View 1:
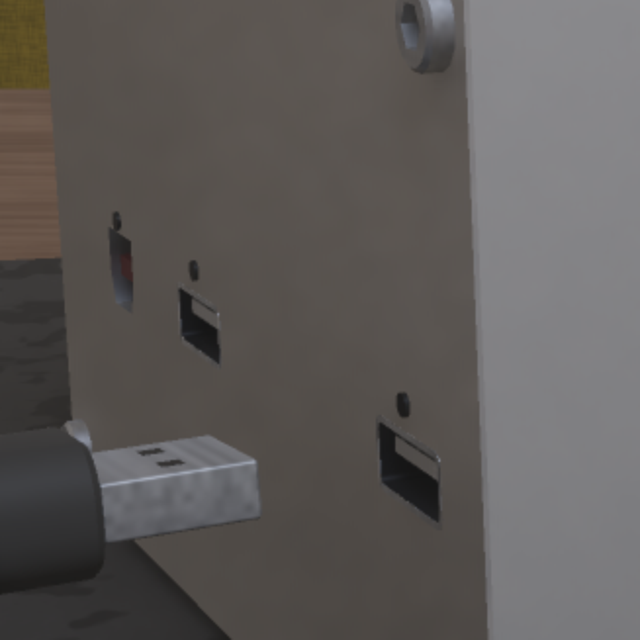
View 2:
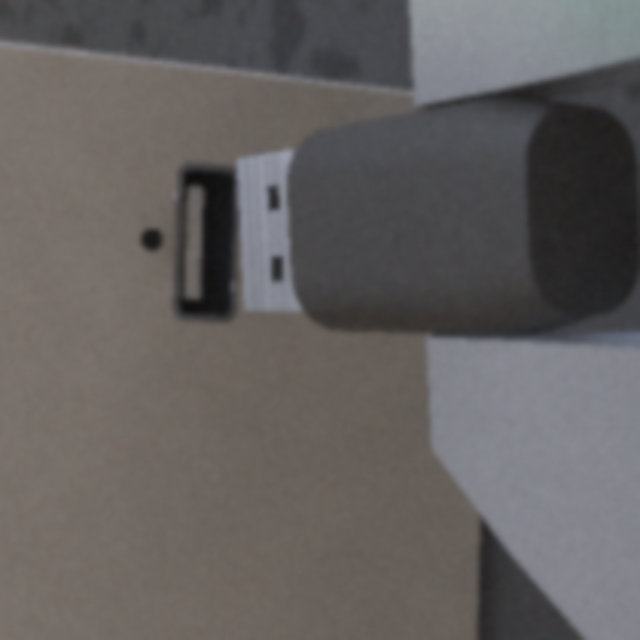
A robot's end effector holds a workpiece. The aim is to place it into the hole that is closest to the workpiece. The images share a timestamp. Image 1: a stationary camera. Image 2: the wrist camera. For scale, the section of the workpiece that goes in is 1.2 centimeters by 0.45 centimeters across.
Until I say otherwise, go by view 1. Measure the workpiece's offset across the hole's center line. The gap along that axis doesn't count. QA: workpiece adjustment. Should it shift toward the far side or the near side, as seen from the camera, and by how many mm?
Far side, 0.7 mm

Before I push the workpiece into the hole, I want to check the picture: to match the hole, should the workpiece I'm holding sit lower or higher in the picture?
lower

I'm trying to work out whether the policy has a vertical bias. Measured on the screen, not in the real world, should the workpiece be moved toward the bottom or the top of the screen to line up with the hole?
Bottom

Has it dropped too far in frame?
No
